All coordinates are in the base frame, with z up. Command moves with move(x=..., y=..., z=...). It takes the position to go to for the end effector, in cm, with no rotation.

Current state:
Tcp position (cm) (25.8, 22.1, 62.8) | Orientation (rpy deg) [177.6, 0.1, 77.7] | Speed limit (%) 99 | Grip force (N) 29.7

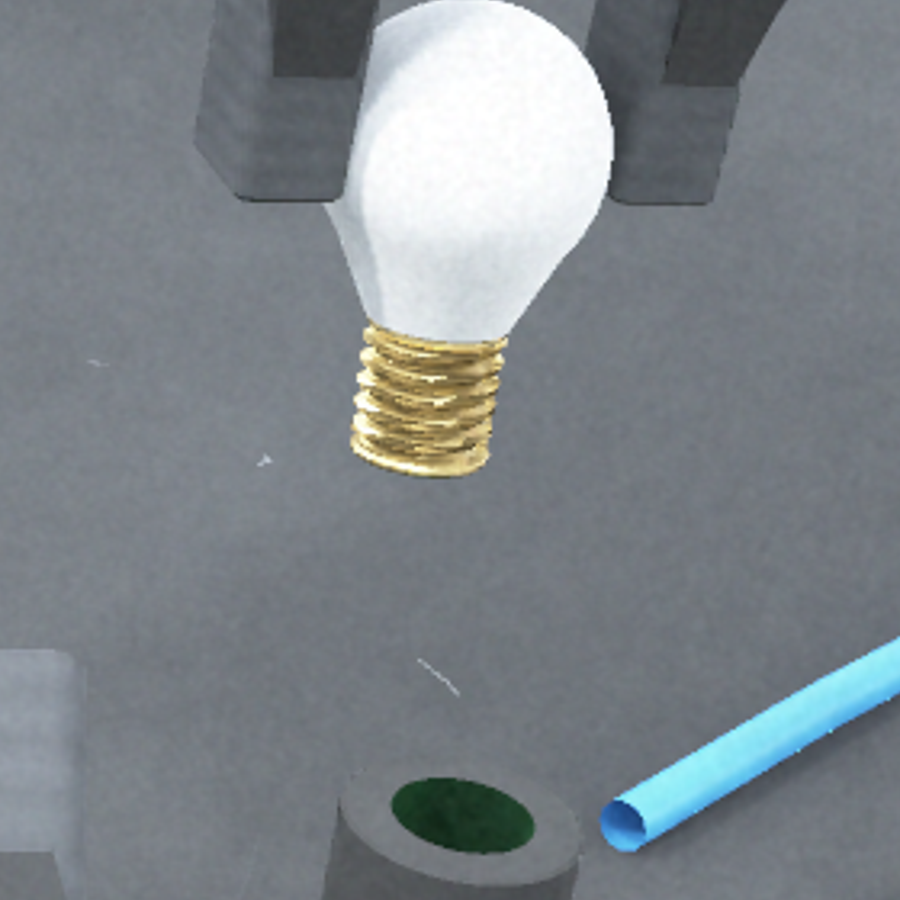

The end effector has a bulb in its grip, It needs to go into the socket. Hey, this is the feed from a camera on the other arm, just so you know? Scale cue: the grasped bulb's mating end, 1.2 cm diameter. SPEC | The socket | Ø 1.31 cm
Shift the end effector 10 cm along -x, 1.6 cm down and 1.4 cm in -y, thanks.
move(x=15.8, y=20.7, z=61.2)
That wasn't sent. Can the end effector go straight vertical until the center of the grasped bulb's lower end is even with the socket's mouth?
move(x=25.8, y=22.1, z=59.3)
